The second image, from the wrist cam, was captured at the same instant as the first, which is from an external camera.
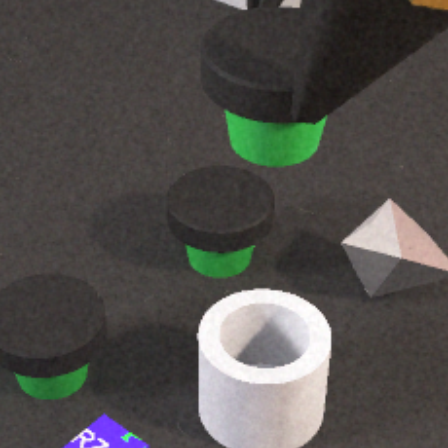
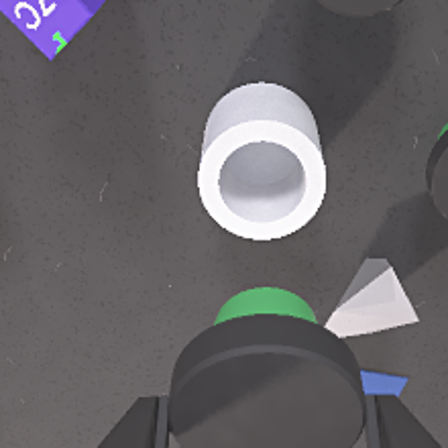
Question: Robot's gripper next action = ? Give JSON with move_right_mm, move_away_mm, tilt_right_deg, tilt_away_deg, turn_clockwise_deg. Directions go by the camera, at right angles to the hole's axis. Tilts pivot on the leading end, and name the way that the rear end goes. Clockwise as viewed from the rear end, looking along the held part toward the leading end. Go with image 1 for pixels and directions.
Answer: {"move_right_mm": 0.1, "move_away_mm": 0.0, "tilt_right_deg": 0, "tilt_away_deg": 0, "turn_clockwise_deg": 0}

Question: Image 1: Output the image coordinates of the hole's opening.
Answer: [264, 334]

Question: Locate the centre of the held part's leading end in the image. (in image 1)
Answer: [274, 139]

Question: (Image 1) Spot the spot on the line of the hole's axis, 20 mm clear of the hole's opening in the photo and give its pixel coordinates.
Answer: [267, 288]

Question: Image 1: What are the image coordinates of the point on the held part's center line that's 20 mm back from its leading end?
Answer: [277, 77]

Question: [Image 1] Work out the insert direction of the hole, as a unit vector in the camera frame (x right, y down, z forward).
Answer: [0.01, 0.74, 0.67]

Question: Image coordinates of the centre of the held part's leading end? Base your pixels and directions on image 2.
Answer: [265, 328]

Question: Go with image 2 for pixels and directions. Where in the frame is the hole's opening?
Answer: [262, 183]

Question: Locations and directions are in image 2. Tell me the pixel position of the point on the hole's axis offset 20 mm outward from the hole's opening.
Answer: [263, 213]

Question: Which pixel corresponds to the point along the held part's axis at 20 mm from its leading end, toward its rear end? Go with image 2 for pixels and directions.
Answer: [266, 387]

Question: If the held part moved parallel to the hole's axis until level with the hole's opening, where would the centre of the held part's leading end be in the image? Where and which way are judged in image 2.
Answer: [262, 183]

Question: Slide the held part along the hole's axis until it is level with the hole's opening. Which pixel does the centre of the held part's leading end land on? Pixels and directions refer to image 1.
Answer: [264, 334]

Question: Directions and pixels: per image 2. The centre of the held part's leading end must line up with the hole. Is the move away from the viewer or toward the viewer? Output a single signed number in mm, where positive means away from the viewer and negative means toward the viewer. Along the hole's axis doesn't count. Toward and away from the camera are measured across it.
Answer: 0.1
